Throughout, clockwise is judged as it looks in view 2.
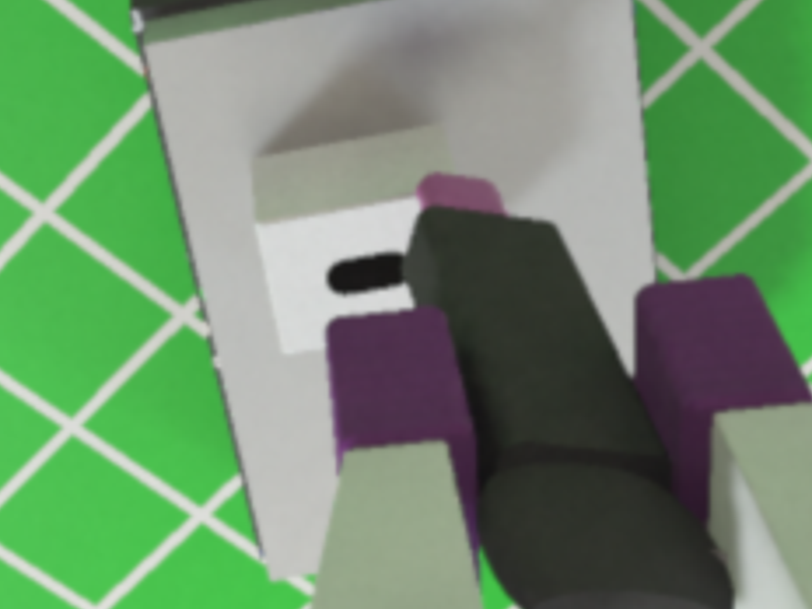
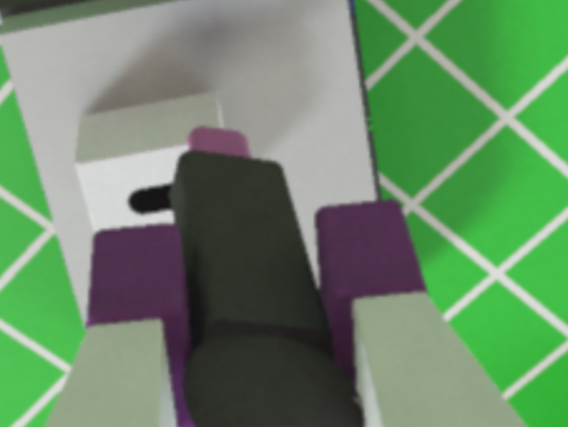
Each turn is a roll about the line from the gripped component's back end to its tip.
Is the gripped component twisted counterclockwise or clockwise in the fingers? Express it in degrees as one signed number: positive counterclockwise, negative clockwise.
-17
